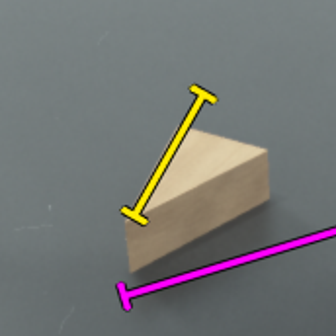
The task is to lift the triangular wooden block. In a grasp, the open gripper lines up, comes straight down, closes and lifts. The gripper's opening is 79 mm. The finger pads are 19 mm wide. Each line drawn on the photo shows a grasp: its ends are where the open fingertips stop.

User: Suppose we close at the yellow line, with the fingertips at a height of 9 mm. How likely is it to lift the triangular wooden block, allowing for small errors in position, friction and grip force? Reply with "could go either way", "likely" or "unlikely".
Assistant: unlikely
